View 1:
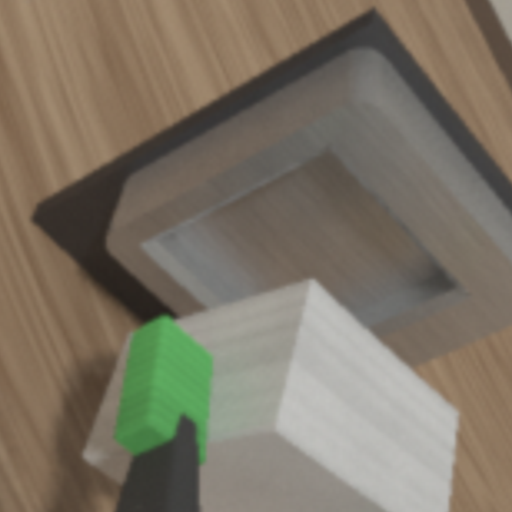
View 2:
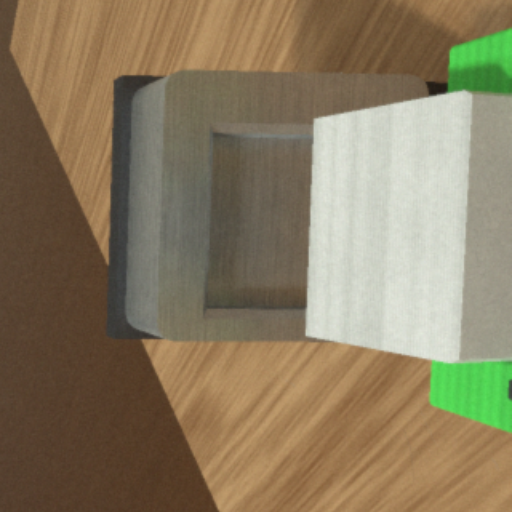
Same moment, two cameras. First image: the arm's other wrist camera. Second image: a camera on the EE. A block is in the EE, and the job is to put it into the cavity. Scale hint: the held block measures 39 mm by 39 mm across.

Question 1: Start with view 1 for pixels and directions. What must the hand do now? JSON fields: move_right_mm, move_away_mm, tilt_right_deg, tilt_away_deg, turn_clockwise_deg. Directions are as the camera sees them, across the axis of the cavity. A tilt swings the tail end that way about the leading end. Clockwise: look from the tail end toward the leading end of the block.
{"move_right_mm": 0.8, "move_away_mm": 1.1, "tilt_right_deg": 7, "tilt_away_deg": -7, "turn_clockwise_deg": 0}
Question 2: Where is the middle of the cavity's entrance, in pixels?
[306, 274]
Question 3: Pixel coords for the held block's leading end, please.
[292, 373]
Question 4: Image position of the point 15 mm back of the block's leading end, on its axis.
[274, 451]
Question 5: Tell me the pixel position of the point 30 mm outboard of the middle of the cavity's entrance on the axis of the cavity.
[295, 404]
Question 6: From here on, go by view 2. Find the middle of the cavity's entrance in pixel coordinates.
[301, 222]
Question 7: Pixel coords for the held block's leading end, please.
[393, 229]
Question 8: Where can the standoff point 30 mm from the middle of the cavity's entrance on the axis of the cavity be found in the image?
[421, 222]
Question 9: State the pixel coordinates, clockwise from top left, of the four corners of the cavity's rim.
[218, 131], [391, 134], [382, 310], [212, 310]
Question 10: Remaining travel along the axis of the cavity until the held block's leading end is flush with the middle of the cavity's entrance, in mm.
24.4 mm
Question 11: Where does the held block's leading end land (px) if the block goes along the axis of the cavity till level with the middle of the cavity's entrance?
[300, 228]
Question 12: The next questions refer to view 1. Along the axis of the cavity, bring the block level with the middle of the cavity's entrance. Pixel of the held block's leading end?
[302, 270]
